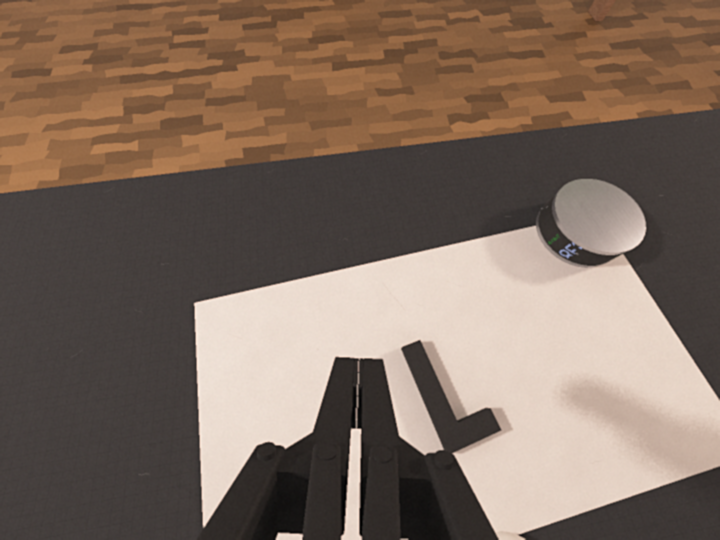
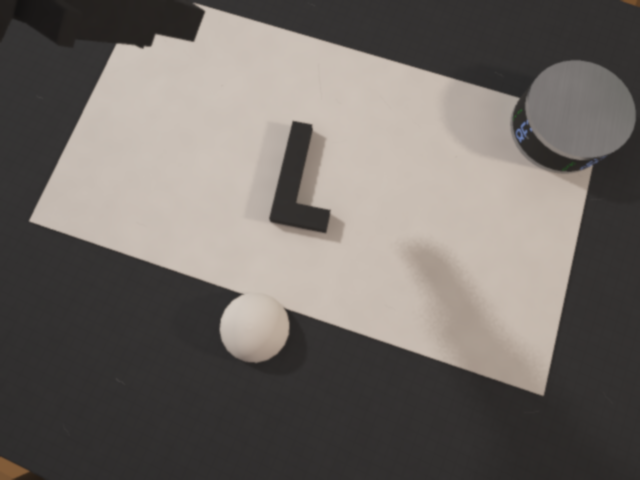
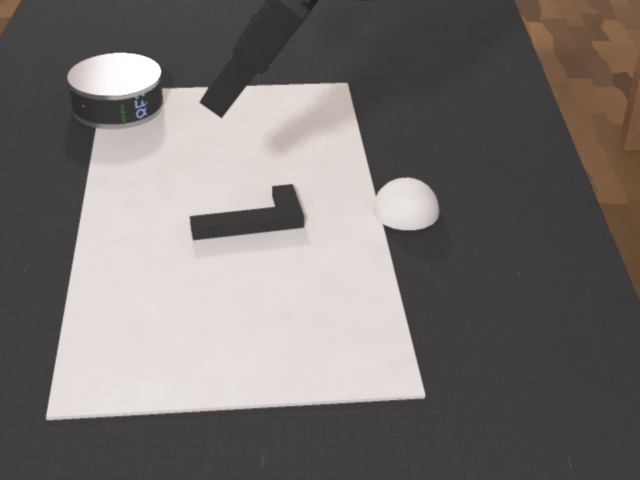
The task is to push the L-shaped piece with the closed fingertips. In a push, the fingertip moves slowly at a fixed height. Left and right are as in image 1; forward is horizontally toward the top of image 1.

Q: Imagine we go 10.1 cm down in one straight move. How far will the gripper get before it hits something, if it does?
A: All the way
